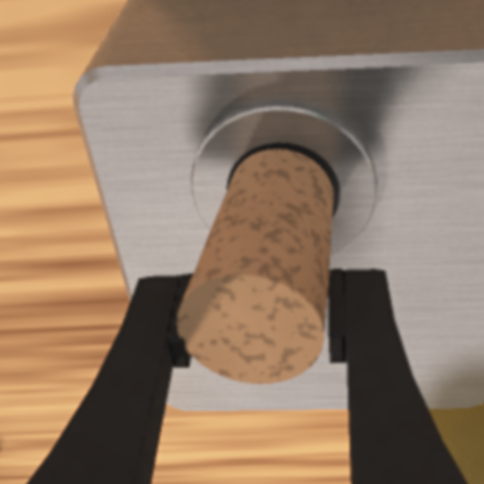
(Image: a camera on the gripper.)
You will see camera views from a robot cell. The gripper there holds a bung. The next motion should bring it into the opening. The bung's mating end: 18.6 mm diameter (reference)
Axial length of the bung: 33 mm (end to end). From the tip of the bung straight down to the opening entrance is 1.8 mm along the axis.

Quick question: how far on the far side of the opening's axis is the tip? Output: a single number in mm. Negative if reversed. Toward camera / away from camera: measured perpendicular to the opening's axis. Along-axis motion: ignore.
-0.8
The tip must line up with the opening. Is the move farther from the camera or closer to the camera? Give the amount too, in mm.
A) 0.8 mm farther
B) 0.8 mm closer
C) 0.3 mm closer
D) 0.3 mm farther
A
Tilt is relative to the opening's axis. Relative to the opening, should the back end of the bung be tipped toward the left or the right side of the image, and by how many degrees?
Toward the right side, 2 degrees
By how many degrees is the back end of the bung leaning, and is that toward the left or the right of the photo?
2°, toward the left.
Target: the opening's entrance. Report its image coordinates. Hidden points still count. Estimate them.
(283, 193)
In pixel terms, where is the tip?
(281, 194)
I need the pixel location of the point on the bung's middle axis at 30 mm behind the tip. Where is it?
(254, 316)
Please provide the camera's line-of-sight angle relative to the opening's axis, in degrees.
33°
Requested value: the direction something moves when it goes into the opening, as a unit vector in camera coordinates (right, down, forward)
[0.04, -0.65, 0.76]
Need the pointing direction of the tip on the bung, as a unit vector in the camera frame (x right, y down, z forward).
[0.09, -0.65, 0.75]
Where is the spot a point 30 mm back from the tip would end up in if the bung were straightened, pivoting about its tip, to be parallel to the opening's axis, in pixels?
(263, 316)
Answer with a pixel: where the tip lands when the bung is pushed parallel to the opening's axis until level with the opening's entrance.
(282, 189)
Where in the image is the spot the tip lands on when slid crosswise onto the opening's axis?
(282, 199)
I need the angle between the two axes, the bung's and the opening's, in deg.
3°
